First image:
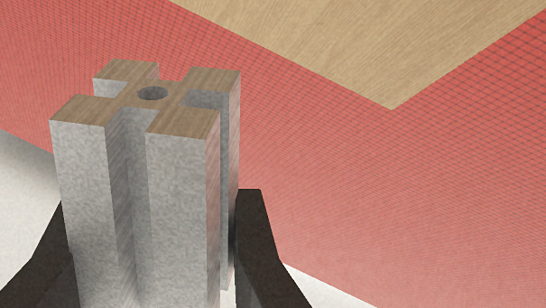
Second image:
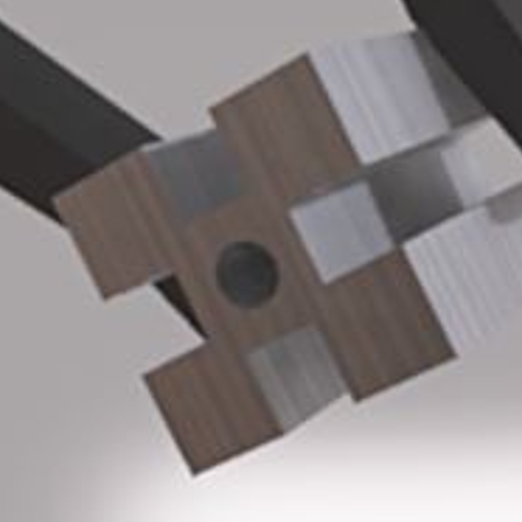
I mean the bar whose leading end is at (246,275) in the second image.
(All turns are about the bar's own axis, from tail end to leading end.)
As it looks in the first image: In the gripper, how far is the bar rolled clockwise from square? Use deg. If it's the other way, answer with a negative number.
14

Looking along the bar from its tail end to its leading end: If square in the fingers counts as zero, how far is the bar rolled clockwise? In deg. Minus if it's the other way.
-14
